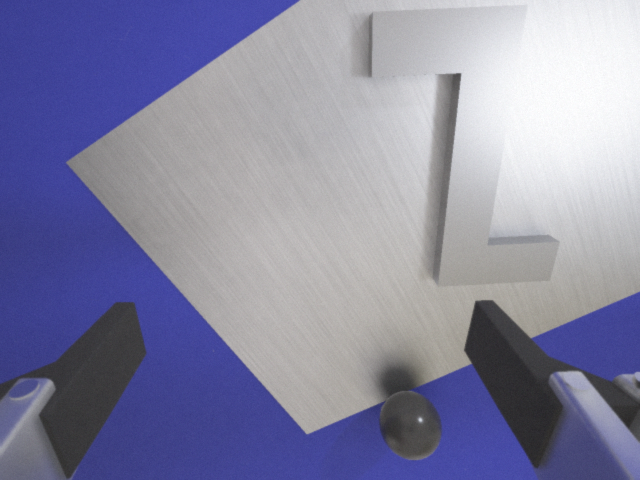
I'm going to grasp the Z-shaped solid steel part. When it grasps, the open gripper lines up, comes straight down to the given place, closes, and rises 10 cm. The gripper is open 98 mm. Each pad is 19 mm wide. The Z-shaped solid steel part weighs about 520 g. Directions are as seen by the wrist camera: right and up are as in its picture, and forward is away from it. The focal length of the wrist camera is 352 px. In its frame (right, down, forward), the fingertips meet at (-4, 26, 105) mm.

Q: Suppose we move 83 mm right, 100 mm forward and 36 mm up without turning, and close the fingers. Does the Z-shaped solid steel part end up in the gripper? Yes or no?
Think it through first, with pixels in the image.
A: Open fingertips: (373, 223) and (539, 223)
Their height above the table: 7 mm
Way in: clear.
The fingers overlap it by 3 mm from their tips.
Width at the pads: 26 mm
Once gripped, the pads press on it head-on.
Weight: about 520 g
Center of mass: (471, 165), 33 mm horizontally from the middle of where it's gripped
The pads can hold that.
Answer: Yes
